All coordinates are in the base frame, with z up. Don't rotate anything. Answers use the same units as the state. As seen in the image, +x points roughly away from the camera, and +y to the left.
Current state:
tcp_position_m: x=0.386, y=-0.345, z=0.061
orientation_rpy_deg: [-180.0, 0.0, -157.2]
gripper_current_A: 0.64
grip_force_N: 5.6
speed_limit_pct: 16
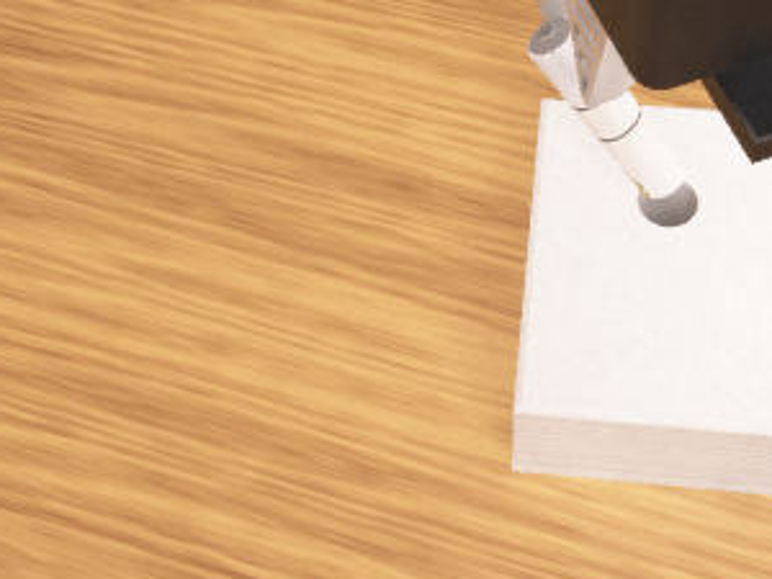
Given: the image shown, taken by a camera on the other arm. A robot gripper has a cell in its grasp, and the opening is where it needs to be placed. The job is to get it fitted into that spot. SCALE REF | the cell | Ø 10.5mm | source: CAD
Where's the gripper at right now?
x=0.386, y=-0.345, z=0.061
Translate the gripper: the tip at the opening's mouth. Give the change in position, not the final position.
x=-0.002, y=-0.001, z=-0.005
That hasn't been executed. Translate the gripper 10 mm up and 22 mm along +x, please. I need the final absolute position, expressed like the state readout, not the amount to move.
x=0.408, y=-0.345, z=0.071
